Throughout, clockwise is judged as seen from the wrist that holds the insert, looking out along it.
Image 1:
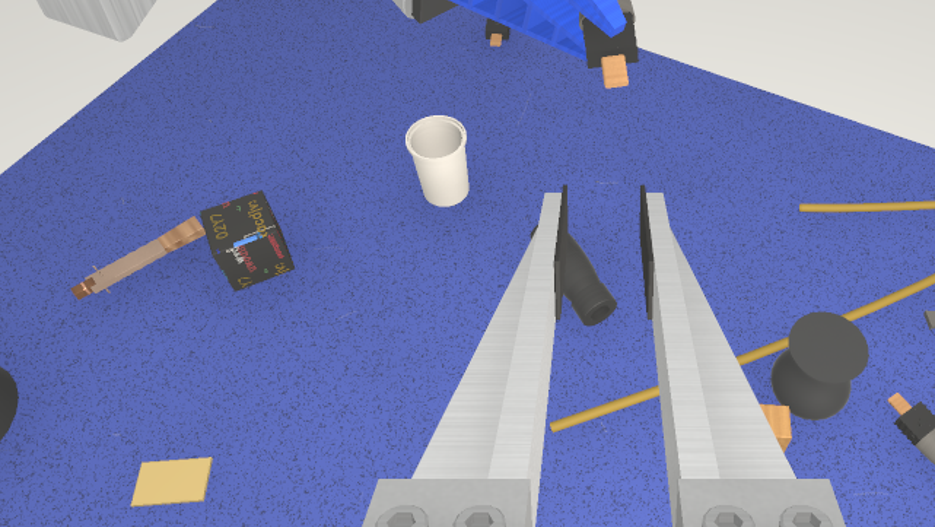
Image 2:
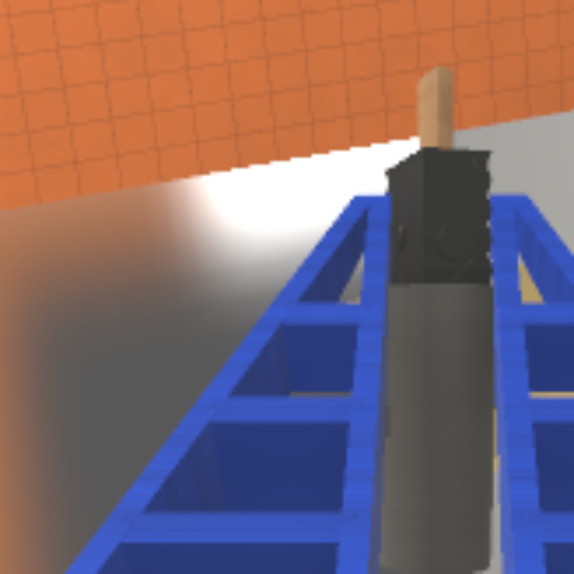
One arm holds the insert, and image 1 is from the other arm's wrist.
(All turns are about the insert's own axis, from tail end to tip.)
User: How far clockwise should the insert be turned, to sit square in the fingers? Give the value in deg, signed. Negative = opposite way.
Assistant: -18
